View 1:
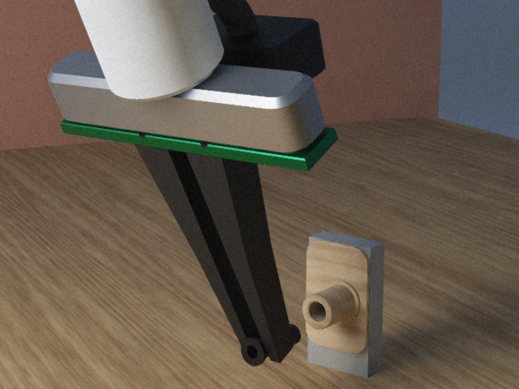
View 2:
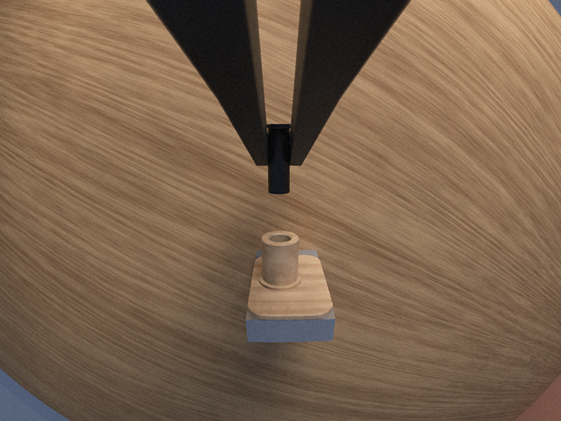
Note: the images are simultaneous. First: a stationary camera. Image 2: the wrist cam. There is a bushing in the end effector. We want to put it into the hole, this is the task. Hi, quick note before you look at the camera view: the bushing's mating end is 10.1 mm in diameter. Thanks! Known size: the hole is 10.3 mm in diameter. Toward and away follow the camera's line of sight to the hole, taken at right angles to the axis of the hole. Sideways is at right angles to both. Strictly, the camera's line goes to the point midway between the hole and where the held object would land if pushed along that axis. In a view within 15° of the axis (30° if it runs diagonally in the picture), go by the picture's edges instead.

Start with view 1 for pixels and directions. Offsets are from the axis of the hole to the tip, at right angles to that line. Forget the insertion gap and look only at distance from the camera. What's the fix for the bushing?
Move it toward the camera.
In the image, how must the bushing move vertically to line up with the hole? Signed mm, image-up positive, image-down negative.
+4.9 mm
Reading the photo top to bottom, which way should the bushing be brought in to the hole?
Toward the top
